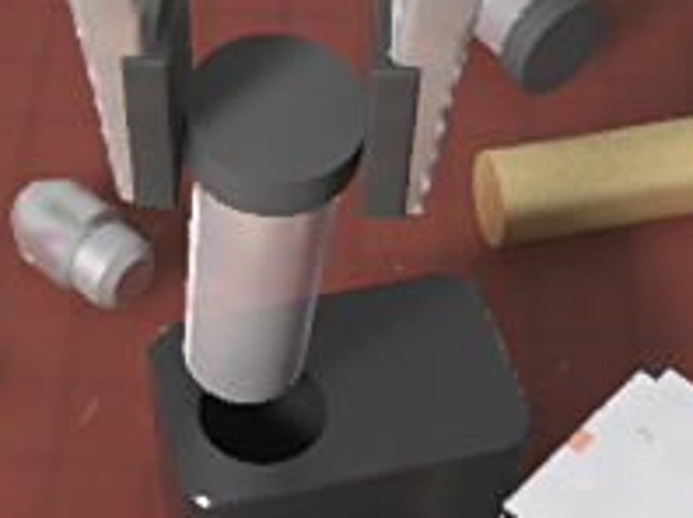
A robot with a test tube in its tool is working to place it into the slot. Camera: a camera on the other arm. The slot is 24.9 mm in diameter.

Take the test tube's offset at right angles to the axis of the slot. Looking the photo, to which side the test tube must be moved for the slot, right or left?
Right
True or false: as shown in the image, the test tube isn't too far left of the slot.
False
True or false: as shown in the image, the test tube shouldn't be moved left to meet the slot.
True
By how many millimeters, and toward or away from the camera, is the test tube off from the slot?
8.3 mm away from the camera.
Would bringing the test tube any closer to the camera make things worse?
No
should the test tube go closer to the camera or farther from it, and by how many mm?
closer to the camera, 8.3 mm
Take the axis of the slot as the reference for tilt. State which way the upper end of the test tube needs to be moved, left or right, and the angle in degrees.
Left, 4 degrees
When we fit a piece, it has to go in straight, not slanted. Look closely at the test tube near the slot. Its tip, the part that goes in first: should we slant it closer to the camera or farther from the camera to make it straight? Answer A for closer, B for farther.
A
